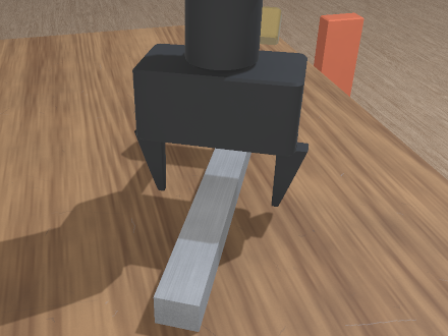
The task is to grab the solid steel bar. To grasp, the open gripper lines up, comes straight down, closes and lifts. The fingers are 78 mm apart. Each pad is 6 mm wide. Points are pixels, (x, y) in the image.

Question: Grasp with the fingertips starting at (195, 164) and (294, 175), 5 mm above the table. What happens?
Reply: It swings in the fingers, since they grip too far from its center of mass.
